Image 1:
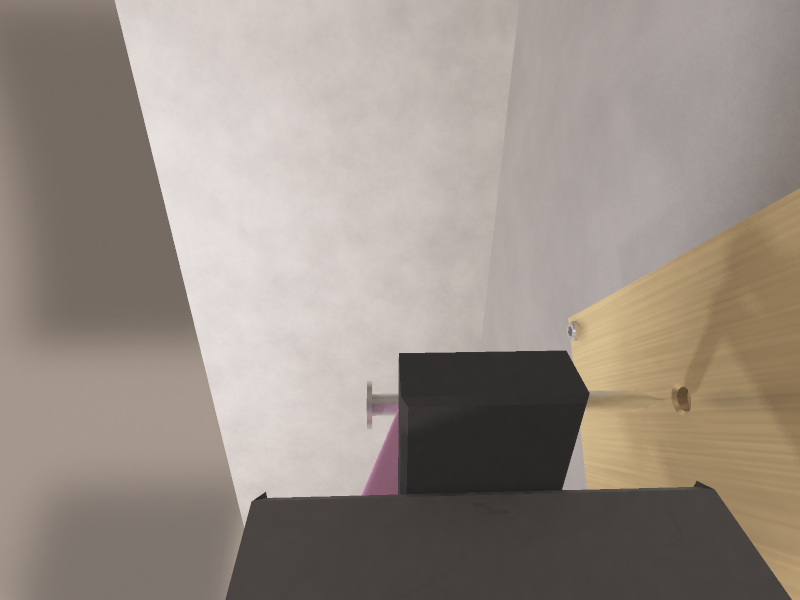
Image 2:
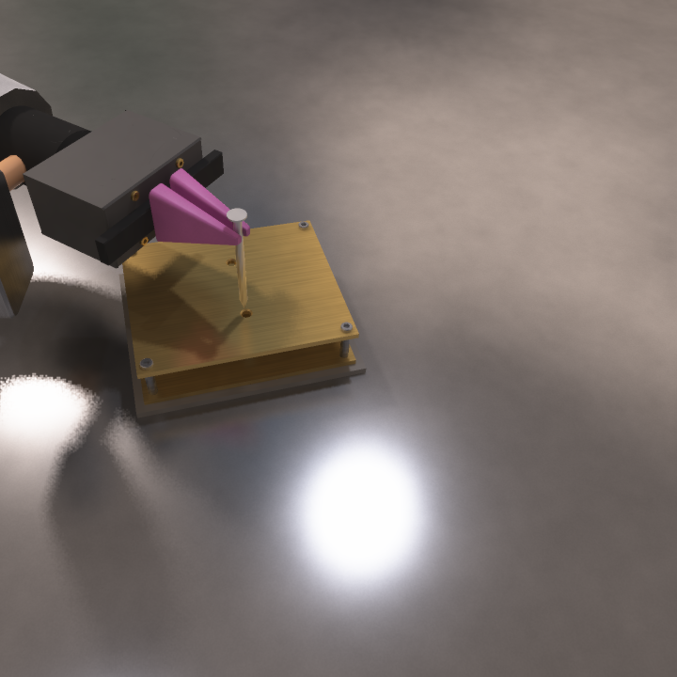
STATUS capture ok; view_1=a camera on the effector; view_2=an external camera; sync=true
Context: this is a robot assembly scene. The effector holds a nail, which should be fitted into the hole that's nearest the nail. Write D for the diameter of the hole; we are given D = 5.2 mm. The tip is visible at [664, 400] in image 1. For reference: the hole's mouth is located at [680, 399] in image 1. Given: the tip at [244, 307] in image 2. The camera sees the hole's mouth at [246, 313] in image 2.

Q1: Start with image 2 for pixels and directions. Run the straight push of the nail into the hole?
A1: No. Shift the nail 0.9 mm to the right. Then guide it straight in.

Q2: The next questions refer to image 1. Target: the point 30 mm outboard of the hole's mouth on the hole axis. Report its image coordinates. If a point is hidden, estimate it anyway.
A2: [543, 401]

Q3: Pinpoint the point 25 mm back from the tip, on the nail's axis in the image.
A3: [548, 401]

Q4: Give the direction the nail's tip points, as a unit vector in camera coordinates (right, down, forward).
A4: [1.00, -0.01, 0.04]

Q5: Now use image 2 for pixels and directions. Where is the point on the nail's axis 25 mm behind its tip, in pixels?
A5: [241, 273]

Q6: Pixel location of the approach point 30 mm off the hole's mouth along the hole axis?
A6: [243, 272]

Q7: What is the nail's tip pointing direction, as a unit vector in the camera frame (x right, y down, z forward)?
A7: [-0.04, 0.67, 0.74]

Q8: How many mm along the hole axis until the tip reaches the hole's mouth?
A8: 4.2 mm

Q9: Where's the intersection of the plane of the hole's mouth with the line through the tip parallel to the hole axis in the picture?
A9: [244, 313]

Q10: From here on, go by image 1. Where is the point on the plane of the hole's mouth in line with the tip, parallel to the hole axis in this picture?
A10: [683, 399]

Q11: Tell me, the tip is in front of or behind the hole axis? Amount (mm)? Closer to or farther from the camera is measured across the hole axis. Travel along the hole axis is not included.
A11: In front, 0.9 mm
